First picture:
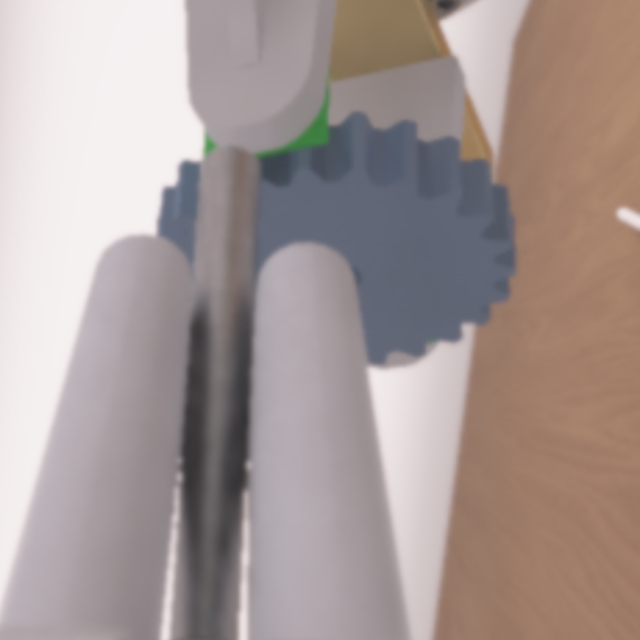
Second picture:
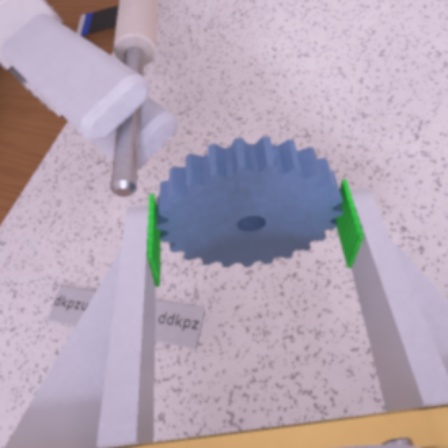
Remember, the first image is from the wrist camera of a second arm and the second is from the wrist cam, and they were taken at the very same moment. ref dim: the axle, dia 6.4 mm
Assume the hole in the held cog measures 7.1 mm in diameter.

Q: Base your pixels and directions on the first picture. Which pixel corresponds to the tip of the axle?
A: (231, 156)
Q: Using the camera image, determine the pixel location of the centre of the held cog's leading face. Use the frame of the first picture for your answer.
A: (333, 278)
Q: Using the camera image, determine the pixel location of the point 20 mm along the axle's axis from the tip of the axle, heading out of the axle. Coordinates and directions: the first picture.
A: (240, 12)
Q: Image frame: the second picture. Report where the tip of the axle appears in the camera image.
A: (123, 192)
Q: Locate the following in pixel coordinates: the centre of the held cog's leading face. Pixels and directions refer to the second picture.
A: (247, 195)
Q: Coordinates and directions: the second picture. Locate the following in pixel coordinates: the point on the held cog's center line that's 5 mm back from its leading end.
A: (249, 212)
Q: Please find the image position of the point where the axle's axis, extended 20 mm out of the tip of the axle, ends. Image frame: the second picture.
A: (117, 267)
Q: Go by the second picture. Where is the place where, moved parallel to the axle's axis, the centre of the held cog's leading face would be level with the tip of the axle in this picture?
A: (246, 185)
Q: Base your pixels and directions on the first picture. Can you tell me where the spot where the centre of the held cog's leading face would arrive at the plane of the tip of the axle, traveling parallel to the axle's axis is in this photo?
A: (332, 300)
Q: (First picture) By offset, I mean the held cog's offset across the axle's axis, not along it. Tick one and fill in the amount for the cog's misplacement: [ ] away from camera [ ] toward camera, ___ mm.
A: Away from camera, 28 mm
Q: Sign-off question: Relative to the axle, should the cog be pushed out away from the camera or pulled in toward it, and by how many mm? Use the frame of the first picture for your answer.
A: In toward the camera, 28 mm
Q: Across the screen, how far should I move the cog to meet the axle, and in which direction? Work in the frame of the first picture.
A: 12 mm to the left
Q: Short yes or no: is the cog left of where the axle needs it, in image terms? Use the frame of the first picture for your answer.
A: No
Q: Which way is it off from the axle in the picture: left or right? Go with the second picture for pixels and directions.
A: Right
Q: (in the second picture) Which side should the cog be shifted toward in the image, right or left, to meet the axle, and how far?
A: Left, 31 mm
